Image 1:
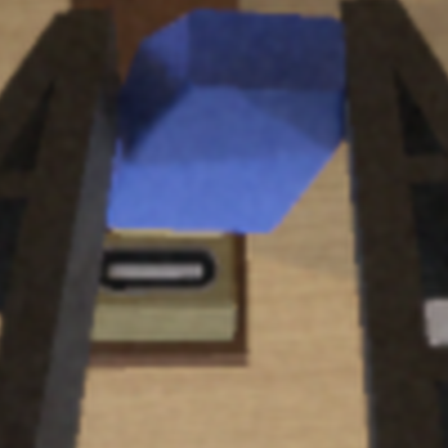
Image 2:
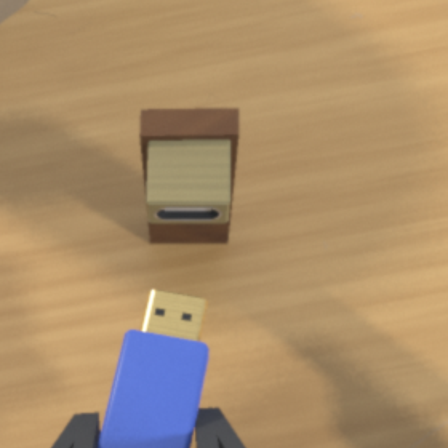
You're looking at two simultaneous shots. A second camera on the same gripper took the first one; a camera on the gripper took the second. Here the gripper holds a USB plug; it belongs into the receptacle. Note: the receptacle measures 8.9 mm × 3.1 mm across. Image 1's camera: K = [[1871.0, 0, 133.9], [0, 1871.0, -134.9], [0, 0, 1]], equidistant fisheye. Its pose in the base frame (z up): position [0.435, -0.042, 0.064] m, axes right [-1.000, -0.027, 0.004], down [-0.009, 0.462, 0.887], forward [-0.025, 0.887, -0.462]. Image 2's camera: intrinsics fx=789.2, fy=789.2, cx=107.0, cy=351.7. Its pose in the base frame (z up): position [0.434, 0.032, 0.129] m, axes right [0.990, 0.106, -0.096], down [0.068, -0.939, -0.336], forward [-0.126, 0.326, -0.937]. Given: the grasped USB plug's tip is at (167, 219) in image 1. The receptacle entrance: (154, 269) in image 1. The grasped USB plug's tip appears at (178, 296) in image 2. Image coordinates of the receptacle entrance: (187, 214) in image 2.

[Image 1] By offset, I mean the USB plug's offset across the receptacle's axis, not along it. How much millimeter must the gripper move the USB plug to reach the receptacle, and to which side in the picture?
1.1 mm to the left

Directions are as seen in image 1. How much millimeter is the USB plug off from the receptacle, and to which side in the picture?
1.1 mm to the right

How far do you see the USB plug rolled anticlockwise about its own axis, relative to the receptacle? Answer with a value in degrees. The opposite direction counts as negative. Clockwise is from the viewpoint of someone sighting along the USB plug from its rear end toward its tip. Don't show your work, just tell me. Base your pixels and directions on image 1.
0

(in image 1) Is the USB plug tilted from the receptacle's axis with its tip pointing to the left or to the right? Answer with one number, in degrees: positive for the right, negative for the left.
-10

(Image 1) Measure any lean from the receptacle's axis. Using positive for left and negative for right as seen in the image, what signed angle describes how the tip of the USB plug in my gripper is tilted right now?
10°

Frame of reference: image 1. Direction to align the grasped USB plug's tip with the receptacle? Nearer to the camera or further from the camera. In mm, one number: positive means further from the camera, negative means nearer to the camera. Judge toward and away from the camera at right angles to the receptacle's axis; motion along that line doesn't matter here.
0.1

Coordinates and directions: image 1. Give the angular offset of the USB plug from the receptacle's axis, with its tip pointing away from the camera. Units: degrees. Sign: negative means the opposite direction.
1
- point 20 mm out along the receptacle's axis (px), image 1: (148, 184)
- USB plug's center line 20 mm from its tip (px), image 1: (227, 118)
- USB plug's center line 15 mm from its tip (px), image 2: (155, 399)
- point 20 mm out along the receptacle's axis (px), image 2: (185, 346)
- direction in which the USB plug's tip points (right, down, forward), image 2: [0.23, -0.92, 0.31]
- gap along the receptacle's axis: 12.7 mm
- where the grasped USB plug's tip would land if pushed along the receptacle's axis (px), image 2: (180, 213)
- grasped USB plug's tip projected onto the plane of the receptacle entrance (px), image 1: (169, 269)
